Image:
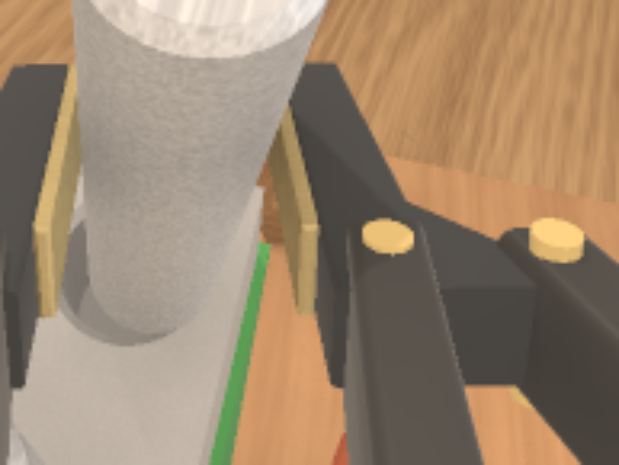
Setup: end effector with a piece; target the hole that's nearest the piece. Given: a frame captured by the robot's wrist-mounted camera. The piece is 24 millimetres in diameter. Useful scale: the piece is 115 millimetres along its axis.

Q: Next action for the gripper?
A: Swing the piece's back end 4° left and 6° to the far side, pivoting on its tip. Move the piece 0.0041 m left and 0.0031 m to the far side. Then push it straight in.
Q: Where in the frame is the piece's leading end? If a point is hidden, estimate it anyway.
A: (152, 269)
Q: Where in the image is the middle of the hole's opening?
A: (129, 262)
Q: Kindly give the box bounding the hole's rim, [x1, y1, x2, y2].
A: [58, 196, 200, 334]
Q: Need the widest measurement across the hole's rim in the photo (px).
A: 144
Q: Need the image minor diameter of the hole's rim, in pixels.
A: 137
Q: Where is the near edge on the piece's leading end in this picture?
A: (162, 323)
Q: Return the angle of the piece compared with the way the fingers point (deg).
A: 51
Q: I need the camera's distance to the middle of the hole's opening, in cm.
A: 19.4 cm
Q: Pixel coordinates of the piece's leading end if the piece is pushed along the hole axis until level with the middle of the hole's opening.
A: (153, 273)
